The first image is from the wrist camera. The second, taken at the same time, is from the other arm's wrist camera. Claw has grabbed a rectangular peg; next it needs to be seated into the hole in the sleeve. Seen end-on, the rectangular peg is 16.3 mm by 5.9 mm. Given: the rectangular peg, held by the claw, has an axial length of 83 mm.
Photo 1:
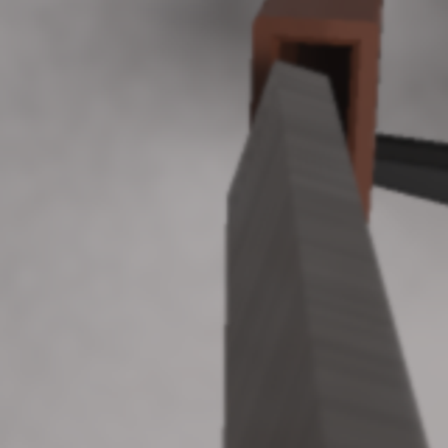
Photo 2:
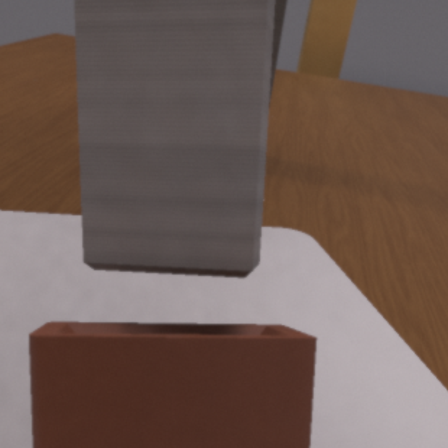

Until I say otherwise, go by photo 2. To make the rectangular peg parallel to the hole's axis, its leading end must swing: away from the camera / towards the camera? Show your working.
If it were straight, the rectangular peg would be seen about 90° from end-on
It's seen about 82° from end-on
Its rear end leans 90 - 82 = 8° towards the camera, so its leading end points away from the camera
Answer: Towards
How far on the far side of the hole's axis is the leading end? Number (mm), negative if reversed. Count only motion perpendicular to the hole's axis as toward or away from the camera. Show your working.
Photo 2: leading end at [173, 270], hole at [171, 329]
Photo 1: leading end at [276, 134], hole at [311, 124]
Let g be the gap along the axis, d the offset away from photo 2's camera, and s the offset to the right in photo 2
s ≈ 0.1 mm
In photo 2 it looks 5.7 mm out along the axis: 1.0 g + 0.09 d = 5.7
In photo 1 it looks -3.5 mm across the axis (right is positive): -0.99 d - 0.12 s = -3.5
Solving: g = 5.4 mm, d = 3.5 mm
Answer: 3.5
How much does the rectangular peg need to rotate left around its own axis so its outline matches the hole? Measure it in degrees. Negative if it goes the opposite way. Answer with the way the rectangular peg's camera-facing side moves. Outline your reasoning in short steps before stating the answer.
Across its leading end, its midline runs from [101, 267] to [247, 274]
Matched to the hole, that would run from [97, 270] to [247, 271]
So it's rolled about 17° left
Answer: -17
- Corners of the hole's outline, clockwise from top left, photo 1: [278, 43], [352, 47], [344, 204], [272, 200]
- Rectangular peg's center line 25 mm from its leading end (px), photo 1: [285, 224]
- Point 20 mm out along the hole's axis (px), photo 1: [297, 185]
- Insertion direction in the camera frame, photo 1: [0.02, -0.21, 0.98]
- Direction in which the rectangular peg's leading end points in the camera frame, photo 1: [-0.11, -0.22, 0.97]
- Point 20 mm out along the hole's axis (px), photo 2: [174, 100]
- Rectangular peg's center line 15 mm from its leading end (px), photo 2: [175, 102]
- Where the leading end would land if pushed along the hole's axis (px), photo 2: [172, 326]
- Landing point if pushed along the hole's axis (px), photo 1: [281, 120]
